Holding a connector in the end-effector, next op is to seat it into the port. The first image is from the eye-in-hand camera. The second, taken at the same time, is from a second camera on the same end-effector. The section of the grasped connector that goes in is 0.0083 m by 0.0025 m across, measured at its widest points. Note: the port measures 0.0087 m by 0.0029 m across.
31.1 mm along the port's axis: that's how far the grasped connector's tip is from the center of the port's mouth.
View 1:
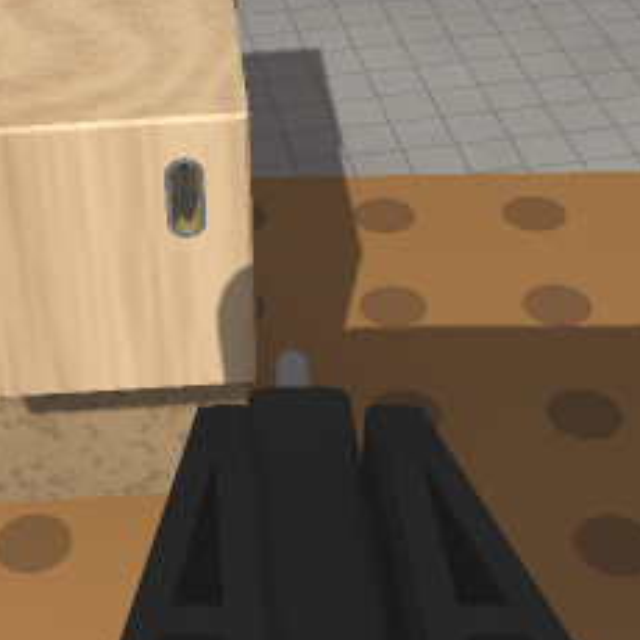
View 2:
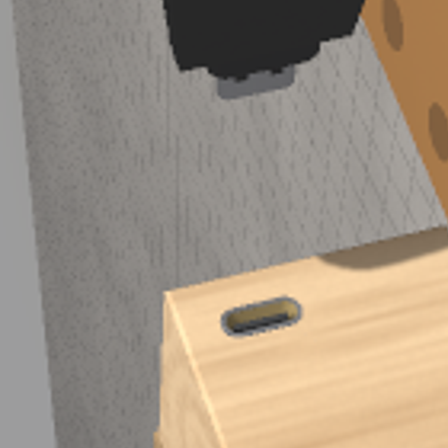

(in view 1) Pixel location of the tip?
(290, 387)

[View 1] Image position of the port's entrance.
(185, 198)

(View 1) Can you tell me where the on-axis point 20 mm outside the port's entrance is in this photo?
(193, 317)

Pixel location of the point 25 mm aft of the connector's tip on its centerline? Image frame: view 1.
(314, 594)

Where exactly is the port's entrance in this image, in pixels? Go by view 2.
(261, 317)

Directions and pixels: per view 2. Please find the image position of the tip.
(255, 86)

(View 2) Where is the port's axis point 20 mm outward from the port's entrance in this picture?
(274, 211)

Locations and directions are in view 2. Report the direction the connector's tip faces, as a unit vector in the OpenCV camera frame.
[0.01, 0.45, 0.89]

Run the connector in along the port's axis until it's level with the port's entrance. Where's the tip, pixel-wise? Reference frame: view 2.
(237, 263)

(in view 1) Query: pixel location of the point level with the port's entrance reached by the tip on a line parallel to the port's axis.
(262, 191)

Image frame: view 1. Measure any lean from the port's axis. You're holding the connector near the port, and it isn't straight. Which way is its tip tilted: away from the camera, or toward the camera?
away

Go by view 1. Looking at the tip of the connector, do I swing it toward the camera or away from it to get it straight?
Toward

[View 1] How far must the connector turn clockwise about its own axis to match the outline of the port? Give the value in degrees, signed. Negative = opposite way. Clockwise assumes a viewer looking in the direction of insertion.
-3

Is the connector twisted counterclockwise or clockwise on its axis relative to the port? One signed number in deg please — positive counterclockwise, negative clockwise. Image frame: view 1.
-3

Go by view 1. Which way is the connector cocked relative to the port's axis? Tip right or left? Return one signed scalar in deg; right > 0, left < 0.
1
